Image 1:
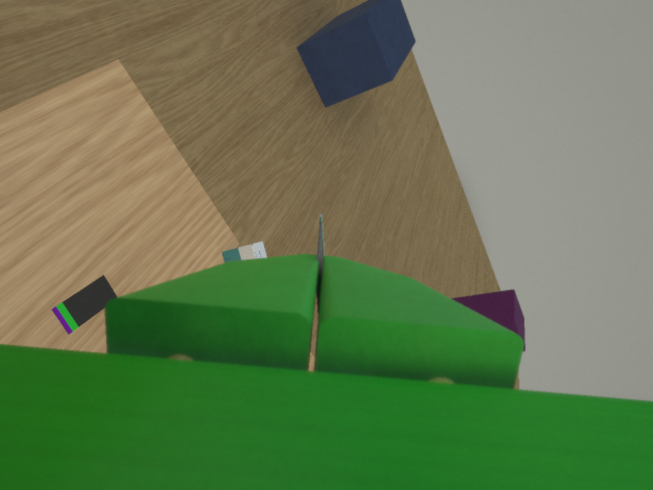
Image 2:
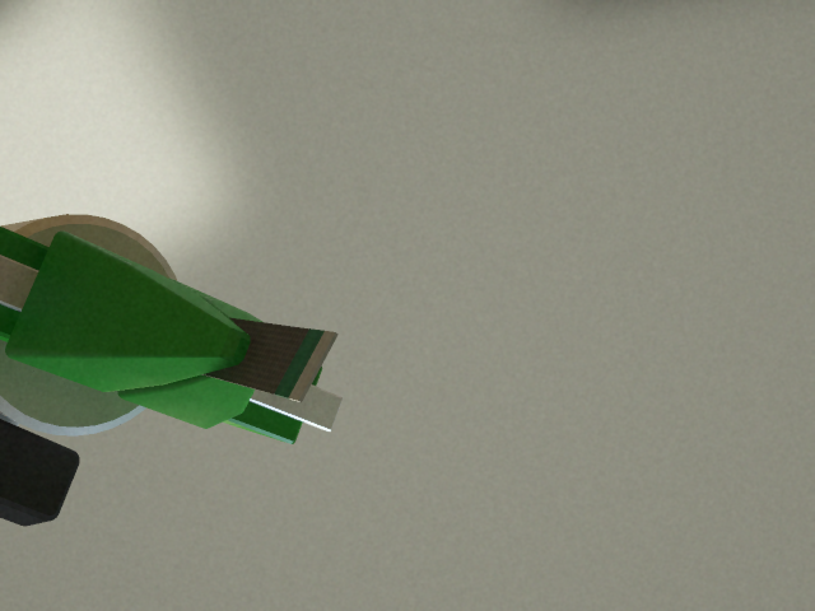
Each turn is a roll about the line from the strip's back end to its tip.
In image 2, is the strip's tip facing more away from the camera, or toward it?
toward
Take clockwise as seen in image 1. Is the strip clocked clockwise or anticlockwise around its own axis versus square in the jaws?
anticlockwise
